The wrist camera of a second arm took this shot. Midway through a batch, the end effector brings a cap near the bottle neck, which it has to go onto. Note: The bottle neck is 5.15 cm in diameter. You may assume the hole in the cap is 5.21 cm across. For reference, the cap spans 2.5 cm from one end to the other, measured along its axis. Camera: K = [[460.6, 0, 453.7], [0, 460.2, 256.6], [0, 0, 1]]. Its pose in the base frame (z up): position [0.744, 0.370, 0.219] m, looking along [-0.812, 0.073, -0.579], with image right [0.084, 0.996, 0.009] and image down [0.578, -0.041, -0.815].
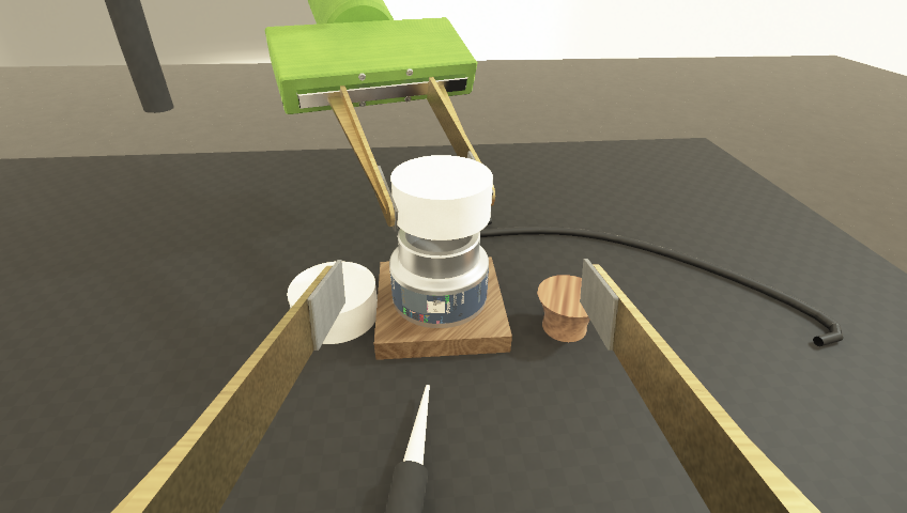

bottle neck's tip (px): (438, 232)
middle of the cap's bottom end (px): (442, 214)
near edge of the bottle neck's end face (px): (439, 255)
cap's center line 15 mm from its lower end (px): (442, 191)
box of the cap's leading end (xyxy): [394, 192, 490, 240]
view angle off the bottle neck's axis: 58 degrees
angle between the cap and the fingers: 70 degrees
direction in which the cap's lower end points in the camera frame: [-0.01, 0.82, 0.58]
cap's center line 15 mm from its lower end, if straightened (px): (441, 191)
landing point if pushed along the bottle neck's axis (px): (442, 237)
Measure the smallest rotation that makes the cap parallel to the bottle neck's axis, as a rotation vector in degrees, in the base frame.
[0, 0, 0]
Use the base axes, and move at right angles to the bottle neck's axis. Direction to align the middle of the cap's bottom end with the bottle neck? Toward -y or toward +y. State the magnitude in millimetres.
2 mm -y
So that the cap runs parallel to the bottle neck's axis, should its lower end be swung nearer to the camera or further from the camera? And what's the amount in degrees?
0 degrees
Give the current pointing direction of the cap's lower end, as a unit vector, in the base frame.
[0.00, 0.00, -1.00]
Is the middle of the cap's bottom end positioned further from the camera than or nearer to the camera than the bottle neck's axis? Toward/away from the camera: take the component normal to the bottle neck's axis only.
nearer
